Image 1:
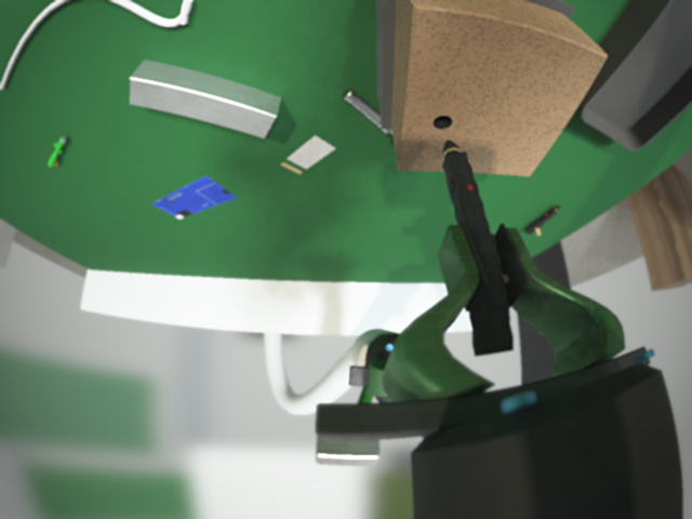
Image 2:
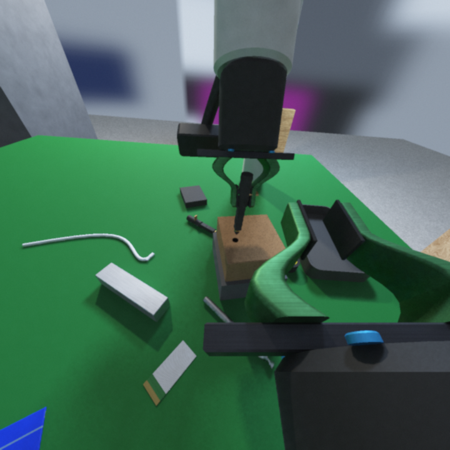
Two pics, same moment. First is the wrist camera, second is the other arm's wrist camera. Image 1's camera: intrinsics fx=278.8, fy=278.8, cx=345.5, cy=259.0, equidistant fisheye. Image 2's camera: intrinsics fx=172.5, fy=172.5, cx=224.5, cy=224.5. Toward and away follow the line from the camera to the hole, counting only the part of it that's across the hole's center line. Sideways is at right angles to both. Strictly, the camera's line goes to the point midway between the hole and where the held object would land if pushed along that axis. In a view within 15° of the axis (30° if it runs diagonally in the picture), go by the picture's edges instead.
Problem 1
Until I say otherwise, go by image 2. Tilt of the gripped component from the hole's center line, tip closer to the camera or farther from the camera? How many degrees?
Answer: closer, 2°
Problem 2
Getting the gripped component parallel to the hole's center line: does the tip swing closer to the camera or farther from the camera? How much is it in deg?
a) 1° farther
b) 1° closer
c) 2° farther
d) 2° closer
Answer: c
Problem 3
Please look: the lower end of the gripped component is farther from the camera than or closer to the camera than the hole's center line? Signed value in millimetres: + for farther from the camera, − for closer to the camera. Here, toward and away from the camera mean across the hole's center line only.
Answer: 0
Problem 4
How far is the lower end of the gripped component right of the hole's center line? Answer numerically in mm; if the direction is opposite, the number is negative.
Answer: 0
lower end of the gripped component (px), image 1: (448,142)
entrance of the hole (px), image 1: (442,122)
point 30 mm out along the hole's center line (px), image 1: (459,183)
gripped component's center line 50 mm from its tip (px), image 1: (482,269)
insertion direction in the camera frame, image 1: [0.00, -0.94, 0.33]
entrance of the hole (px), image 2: (235,240)
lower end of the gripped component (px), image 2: (236,233)
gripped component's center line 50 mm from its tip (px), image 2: (243,197)
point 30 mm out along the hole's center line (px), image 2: (238,221)
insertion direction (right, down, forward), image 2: [-0.07, 0.75, 0.66]
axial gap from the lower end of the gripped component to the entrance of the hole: 11 mm
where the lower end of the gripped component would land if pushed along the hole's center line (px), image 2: (235,240)
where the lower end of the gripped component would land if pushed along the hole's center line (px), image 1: (442,122)
